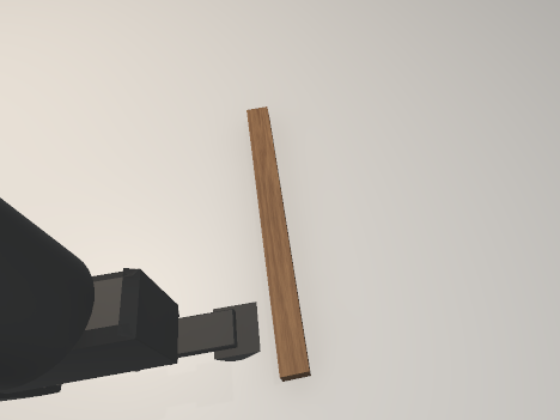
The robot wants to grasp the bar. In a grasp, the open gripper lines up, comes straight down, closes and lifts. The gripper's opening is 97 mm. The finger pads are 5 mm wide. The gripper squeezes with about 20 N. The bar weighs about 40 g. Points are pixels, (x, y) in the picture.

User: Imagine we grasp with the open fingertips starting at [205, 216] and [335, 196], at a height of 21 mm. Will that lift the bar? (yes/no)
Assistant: no
